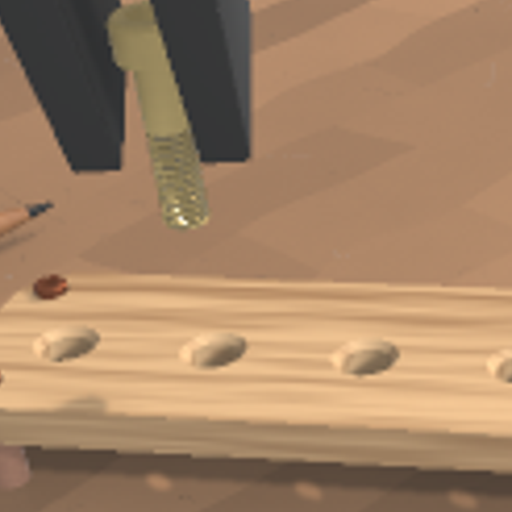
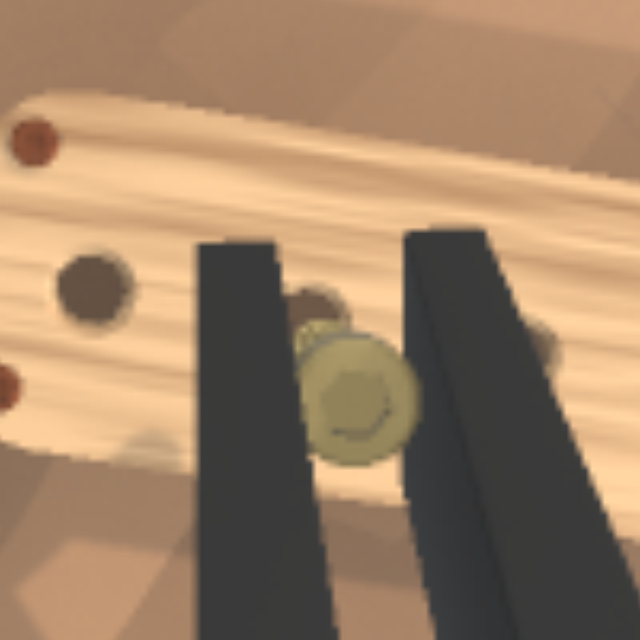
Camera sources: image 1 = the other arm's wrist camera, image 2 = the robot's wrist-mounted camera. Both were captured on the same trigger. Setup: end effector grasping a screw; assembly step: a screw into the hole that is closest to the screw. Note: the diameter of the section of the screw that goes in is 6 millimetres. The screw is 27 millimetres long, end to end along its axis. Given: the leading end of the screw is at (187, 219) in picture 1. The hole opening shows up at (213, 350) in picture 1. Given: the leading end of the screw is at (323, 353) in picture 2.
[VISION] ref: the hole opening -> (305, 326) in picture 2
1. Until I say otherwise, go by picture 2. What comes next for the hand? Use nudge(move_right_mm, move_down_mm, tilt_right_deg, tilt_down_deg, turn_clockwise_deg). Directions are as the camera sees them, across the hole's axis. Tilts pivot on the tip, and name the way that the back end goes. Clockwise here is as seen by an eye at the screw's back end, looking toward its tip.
nudge(0.0, 0.0, 0, 0, 0)
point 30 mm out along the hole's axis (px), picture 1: (170, 139)
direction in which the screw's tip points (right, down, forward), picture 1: [0.06, 0.78, 0.63]
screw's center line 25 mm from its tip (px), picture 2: (353, 400)
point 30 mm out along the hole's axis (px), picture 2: (335, 372)
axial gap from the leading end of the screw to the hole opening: 19 mm
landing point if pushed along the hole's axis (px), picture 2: (306, 326)
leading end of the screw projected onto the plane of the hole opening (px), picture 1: (213, 350)
